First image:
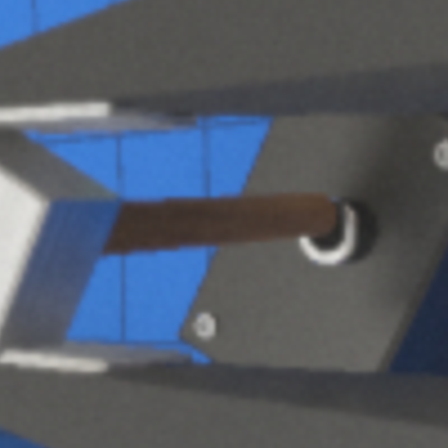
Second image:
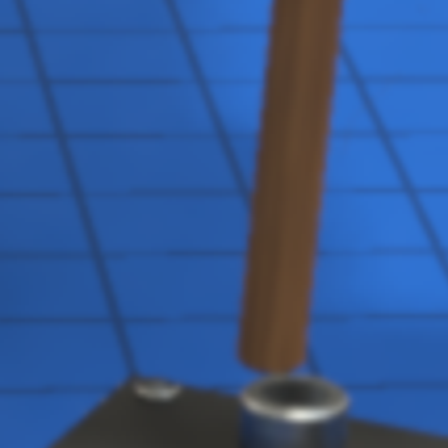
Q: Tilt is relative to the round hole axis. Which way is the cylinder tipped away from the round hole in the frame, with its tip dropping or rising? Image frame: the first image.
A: rising
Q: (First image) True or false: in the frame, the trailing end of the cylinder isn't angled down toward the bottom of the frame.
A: False
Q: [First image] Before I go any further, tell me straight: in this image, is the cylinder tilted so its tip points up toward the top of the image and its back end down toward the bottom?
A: Yes
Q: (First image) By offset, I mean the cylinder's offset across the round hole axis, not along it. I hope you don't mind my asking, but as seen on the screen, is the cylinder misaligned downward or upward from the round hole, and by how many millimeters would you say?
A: Upward, 3 mm
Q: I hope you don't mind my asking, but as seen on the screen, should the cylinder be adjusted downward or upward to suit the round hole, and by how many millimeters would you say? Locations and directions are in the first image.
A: Downward, 3 mm
